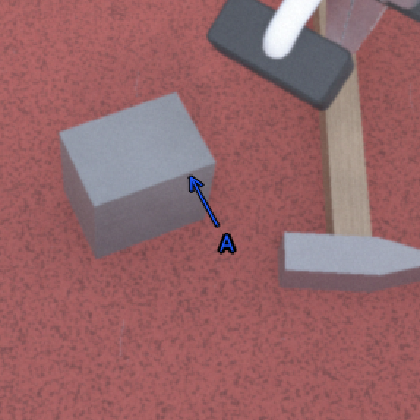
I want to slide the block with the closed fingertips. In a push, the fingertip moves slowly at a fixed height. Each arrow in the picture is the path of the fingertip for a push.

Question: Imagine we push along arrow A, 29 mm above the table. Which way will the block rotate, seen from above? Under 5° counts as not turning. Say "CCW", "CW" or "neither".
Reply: CCW
